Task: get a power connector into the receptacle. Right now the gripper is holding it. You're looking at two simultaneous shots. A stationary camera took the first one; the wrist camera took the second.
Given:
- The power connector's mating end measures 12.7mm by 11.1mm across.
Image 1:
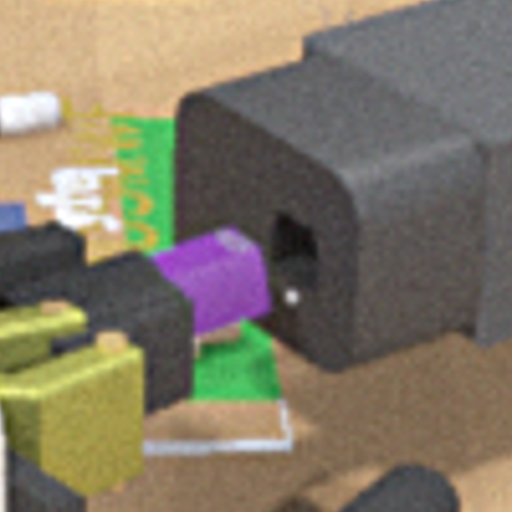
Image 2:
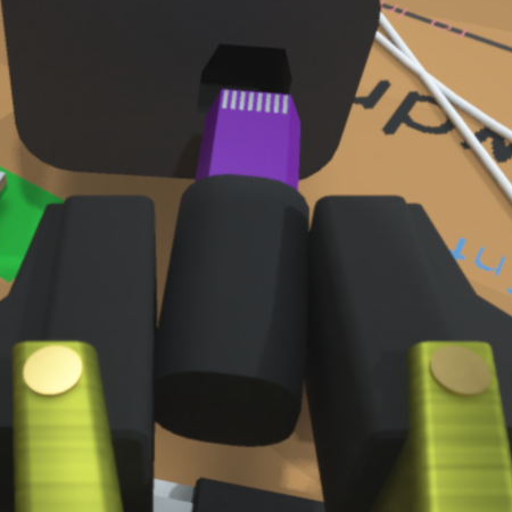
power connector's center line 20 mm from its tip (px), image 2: (241, 236)
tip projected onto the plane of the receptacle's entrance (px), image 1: (295, 251)
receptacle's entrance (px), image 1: (294, 250)
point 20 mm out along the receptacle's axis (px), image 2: (256, 171)
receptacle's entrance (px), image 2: (245, 82)
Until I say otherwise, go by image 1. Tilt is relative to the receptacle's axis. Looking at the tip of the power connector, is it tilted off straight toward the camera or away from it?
Toward
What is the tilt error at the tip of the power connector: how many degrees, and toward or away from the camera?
9° toward the camera
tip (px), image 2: (252, 123)
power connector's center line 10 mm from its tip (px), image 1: (195, 285)
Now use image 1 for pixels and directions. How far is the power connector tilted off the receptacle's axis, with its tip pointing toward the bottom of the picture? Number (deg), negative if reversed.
0
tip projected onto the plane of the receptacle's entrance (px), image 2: (247, 83)
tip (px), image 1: (248, 267)
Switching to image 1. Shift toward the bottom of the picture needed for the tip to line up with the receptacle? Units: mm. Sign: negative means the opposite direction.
-0.2
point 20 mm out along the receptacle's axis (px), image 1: (197, 282)
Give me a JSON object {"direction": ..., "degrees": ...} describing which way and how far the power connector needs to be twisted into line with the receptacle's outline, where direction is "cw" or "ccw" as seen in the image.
{"direction": "cw", "degrees": 5}
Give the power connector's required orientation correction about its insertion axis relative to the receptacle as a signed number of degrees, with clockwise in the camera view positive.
5°
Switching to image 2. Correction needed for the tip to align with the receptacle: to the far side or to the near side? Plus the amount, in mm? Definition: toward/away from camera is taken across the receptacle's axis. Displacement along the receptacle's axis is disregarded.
0.1 mm to the near side
